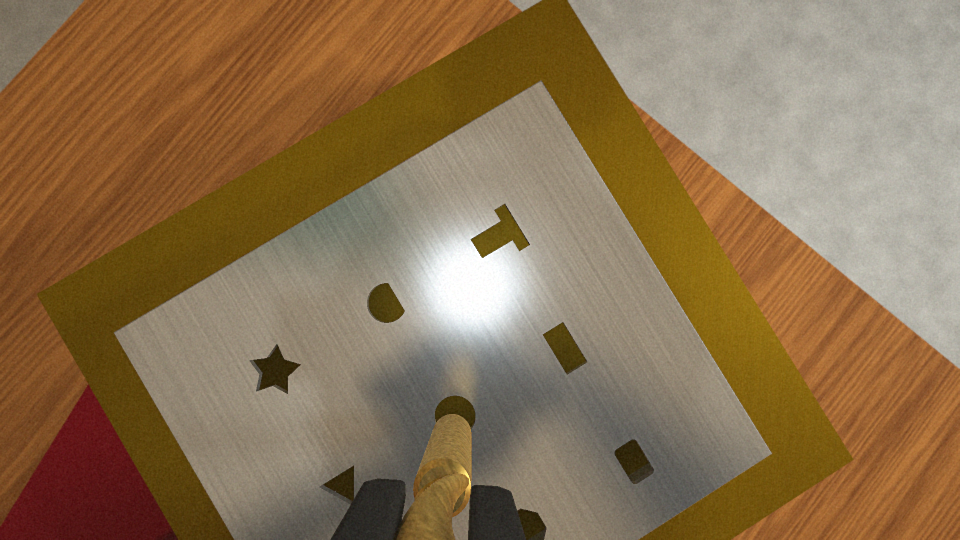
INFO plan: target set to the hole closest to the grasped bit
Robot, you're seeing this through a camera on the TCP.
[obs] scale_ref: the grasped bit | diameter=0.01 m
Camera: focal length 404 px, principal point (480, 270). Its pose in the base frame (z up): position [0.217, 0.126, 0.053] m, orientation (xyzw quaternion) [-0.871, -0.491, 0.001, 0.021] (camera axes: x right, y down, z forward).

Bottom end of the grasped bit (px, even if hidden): (452, 433)
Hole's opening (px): (454, 416)
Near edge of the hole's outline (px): (457, 395)
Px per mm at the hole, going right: 3.5
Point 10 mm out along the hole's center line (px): (453, 428)
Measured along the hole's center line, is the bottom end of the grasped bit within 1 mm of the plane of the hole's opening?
No
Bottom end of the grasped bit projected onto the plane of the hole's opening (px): (454, 419)
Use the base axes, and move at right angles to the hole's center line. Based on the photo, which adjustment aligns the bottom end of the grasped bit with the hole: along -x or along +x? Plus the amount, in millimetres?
-x, 0.5 mm
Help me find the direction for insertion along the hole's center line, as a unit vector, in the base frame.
[0.00, 0.00, -1.00]
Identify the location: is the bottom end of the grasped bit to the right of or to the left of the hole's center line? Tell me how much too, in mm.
Left, 0.2 mm
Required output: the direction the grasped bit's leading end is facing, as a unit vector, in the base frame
[0.08, -0.05, -1.00]
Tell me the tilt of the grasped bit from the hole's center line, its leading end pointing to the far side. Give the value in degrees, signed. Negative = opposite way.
5
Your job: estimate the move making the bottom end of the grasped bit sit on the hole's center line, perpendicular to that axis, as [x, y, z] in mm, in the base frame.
[-0.5, 0.6, 0.0]
